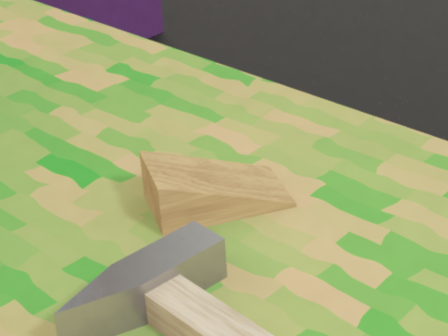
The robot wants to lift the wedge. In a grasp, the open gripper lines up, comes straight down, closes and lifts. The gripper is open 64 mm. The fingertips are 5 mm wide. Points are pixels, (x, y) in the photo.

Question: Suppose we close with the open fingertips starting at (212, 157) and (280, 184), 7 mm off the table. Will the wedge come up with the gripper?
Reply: No
